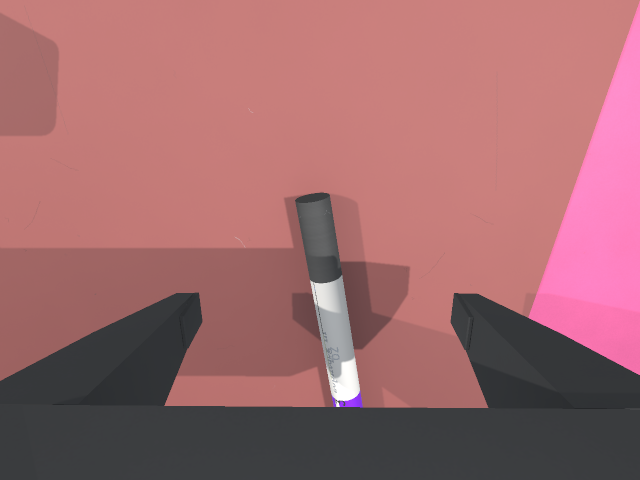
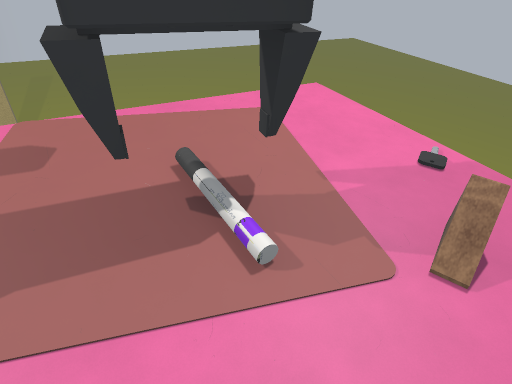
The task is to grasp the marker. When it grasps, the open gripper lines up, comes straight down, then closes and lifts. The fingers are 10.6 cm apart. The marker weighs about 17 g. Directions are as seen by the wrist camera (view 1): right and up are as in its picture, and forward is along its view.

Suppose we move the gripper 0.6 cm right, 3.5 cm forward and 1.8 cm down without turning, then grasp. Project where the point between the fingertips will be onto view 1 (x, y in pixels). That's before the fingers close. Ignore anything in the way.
[337, 332]

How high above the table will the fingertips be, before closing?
1.3 cm

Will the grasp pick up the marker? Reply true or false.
false
